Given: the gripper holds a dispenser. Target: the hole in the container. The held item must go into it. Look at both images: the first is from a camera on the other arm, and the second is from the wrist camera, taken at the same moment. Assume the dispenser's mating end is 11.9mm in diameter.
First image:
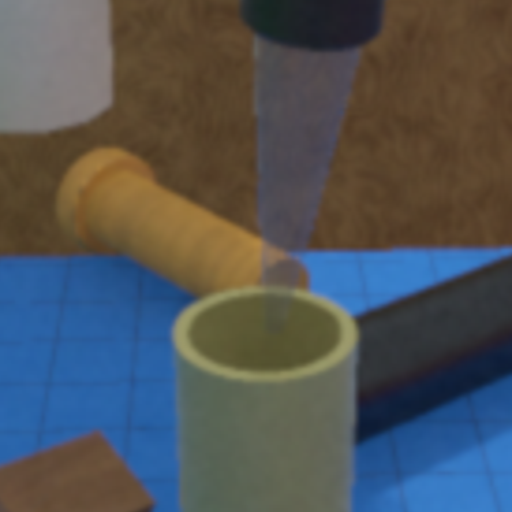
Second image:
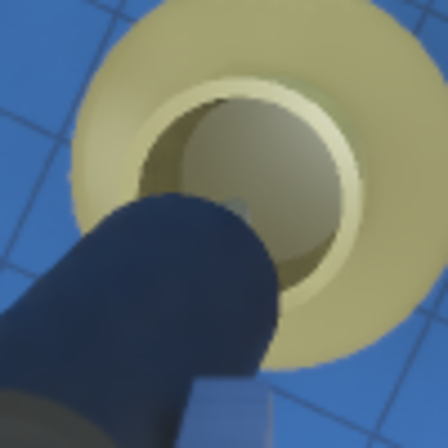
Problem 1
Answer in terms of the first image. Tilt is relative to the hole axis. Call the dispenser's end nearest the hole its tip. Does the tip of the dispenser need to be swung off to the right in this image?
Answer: Yes.
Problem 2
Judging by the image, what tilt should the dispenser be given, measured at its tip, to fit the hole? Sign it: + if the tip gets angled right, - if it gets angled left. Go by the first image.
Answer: 6°
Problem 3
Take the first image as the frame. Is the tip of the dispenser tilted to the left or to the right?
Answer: The tip is tilted to the left.
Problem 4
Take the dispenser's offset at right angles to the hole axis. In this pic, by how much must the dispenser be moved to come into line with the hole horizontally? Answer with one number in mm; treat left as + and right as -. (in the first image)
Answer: +1.0 mm
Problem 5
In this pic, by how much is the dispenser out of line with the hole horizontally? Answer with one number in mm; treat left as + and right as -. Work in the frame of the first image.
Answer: -1.0 mm
